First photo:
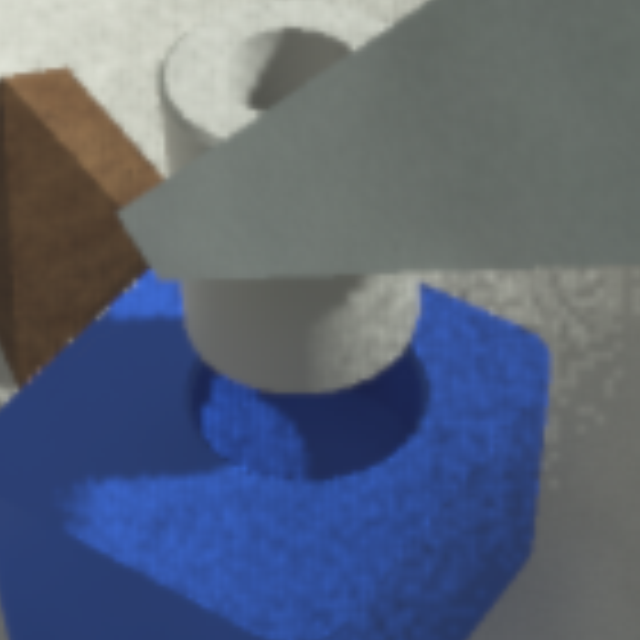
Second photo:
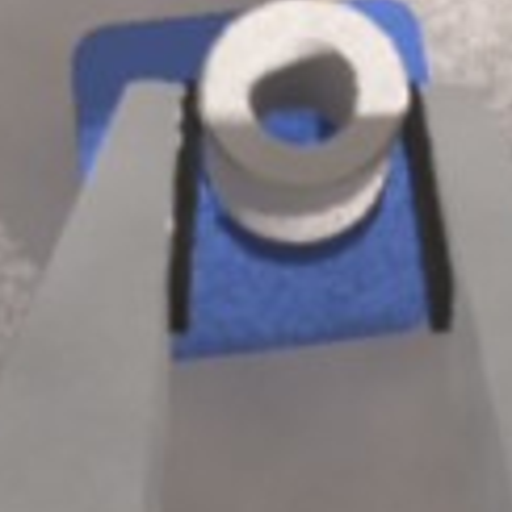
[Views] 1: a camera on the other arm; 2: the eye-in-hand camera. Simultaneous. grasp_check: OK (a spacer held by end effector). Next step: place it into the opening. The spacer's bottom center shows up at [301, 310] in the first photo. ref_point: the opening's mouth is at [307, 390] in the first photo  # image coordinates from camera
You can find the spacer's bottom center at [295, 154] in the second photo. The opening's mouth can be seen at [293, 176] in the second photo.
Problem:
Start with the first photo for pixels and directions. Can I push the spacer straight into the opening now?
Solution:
Yes. It's lined up and straight, so push it straight in.
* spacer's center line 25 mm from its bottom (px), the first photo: [291, 108]
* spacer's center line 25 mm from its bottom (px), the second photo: [301, 100]
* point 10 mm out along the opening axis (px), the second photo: [295, 159]
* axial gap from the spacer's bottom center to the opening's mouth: 0.0113 m
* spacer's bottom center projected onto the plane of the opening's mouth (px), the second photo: [293, 173]
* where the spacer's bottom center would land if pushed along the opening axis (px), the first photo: [304, 388]

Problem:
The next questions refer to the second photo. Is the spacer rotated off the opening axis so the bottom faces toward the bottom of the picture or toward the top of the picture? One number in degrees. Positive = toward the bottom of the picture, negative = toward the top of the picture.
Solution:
0
